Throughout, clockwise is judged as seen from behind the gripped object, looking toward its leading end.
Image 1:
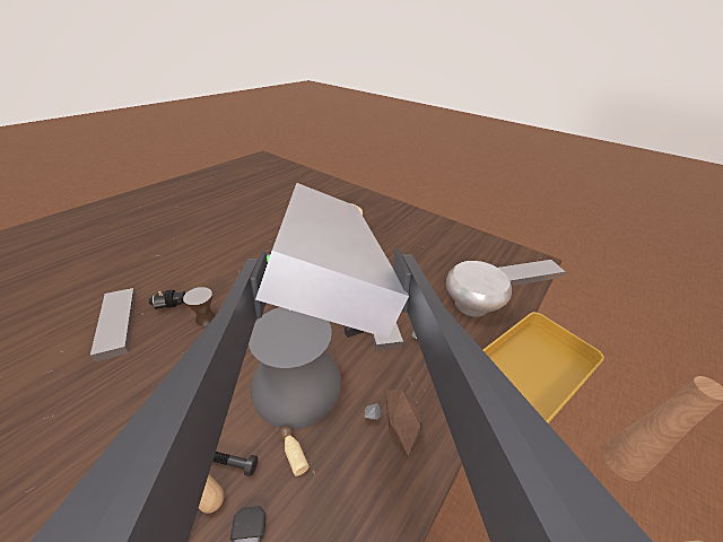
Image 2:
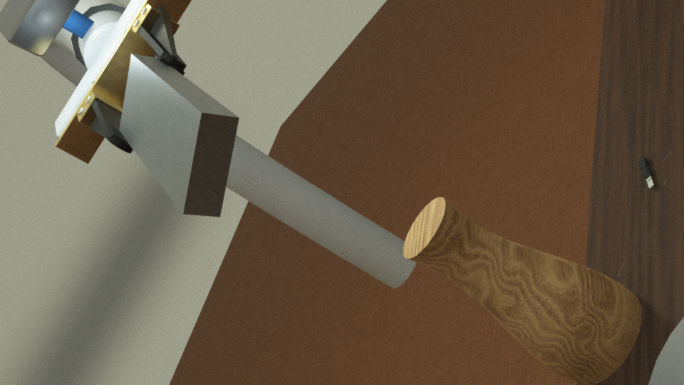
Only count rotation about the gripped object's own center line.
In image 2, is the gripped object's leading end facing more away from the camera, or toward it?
Toward
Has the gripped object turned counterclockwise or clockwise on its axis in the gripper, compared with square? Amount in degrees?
Clockwise, 22°
